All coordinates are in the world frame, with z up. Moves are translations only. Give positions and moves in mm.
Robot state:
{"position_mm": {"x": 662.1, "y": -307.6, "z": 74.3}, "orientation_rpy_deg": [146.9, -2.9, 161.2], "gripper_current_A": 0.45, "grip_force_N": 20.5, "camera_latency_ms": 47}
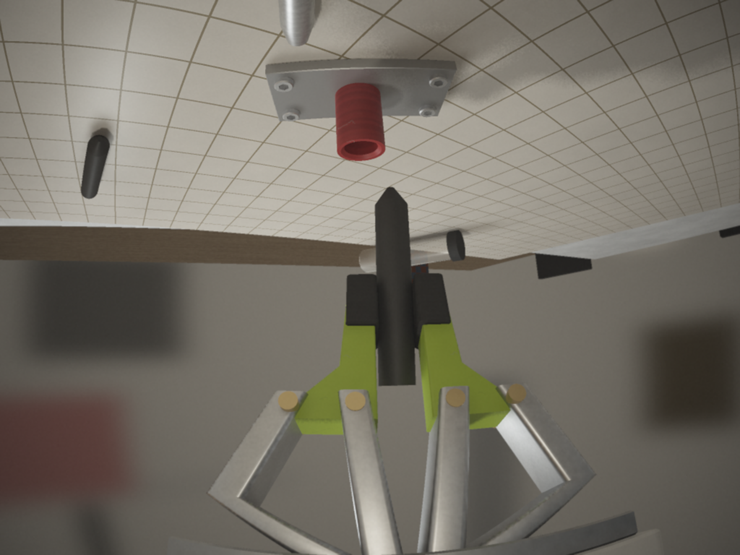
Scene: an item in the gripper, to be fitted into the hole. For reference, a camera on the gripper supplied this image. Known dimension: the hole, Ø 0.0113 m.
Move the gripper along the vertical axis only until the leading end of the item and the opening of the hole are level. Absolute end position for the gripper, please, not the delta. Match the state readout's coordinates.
{"x": 662.1, "y": -307.6, "z": 60.2}
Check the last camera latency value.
47 ms
